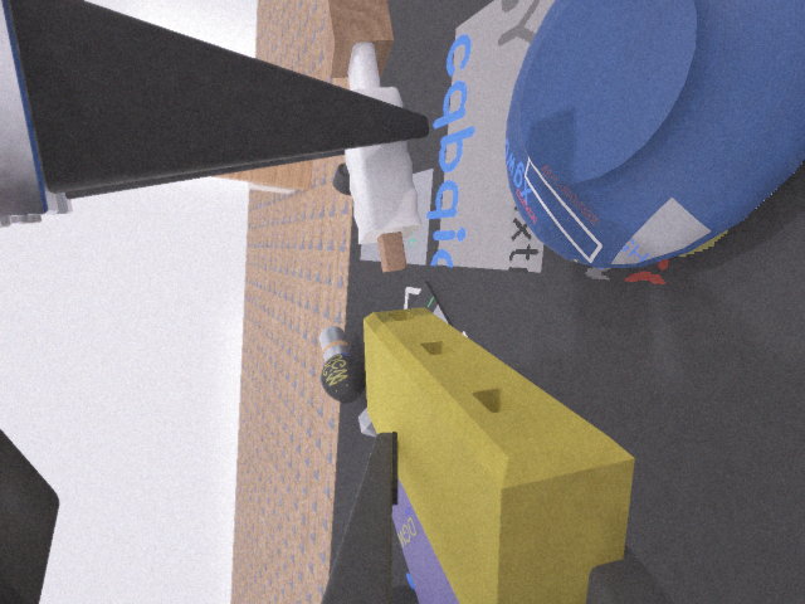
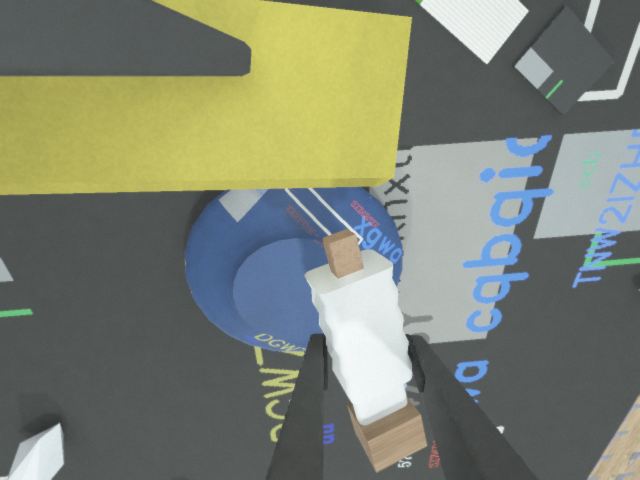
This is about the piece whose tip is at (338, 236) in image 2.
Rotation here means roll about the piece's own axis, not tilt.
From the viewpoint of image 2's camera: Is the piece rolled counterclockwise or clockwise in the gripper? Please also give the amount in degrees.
counterclockwise, 19 deg
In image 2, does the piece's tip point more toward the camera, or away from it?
toward
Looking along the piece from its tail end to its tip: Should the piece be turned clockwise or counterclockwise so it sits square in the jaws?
counterclockwise
